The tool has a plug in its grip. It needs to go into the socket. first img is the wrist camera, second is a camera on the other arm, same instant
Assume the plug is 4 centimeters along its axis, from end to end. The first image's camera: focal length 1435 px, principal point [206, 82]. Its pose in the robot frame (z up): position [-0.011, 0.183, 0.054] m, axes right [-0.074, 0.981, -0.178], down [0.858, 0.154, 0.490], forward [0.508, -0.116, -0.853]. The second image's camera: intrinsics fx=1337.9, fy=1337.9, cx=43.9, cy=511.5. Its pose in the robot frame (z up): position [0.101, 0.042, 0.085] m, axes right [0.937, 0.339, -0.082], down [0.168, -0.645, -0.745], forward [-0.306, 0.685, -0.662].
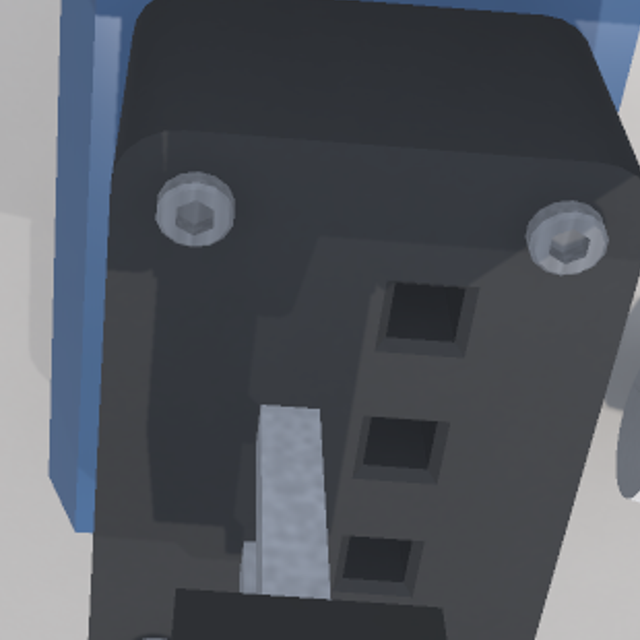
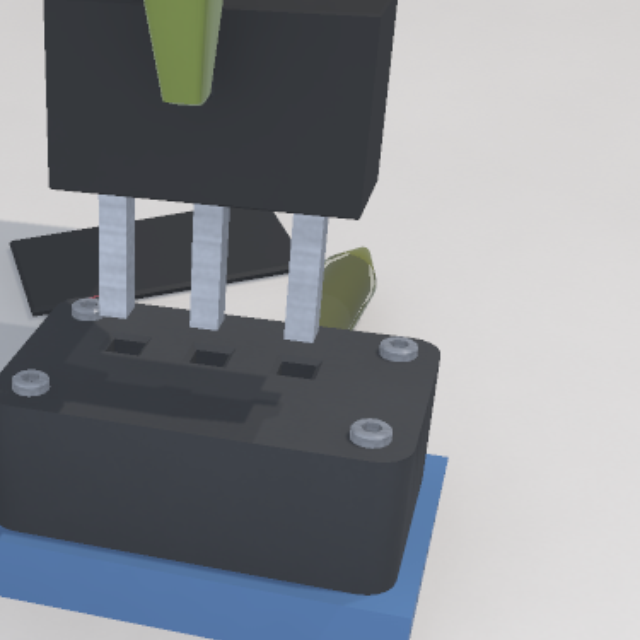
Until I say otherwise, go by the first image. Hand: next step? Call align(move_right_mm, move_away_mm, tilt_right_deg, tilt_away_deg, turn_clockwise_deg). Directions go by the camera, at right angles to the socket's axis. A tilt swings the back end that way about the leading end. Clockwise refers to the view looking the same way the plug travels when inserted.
align(9.5, -0.2, 0, 0, 0)
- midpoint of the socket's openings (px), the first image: [400, 450]
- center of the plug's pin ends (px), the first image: [268, 562]
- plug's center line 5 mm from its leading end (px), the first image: [269, 625]
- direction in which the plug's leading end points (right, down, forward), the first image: [0.03, -0.51, 0.86]
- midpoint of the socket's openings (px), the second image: [209, 354]
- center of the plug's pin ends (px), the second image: [207, 322]
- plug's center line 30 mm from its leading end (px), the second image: [216, 84]
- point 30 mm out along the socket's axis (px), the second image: [218, 137]
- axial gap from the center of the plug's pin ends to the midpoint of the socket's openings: 9.3 mm
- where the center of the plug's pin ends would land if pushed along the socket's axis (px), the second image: [204, 387]
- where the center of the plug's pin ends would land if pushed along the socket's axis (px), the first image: [267, 459]
